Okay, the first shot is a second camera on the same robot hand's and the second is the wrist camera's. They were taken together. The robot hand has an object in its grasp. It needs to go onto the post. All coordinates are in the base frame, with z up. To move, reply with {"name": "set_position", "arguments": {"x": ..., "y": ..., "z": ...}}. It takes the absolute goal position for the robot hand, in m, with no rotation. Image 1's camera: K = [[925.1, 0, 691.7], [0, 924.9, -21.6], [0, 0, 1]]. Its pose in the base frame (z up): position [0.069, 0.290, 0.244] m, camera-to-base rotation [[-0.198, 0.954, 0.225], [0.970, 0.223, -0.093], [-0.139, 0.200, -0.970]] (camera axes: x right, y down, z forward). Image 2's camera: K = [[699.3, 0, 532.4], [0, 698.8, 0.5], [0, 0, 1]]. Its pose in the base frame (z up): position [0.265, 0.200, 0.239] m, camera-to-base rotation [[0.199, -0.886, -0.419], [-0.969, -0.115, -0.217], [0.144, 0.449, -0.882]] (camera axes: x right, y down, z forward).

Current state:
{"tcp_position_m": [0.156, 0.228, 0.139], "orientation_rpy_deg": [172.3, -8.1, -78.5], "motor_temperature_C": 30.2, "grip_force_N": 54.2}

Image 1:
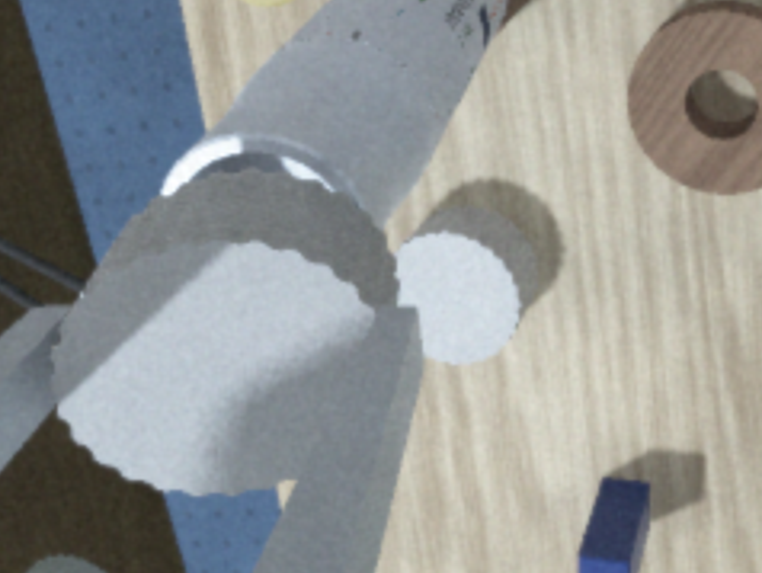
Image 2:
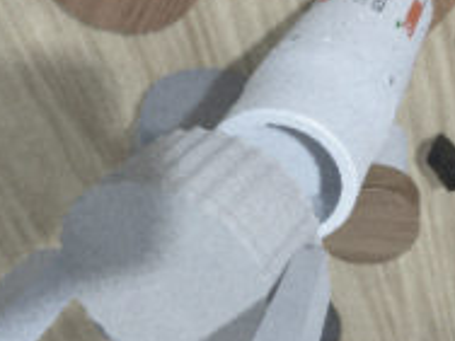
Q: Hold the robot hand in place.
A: {"name": "set_position", "arguments": {"x": 0.156, "y": 0.228, "z": 0.139}}
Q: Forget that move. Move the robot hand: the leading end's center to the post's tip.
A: {"name": "set_position", "arguments": {"x": 0.154, "y": 0.221, "z": 0.126}}
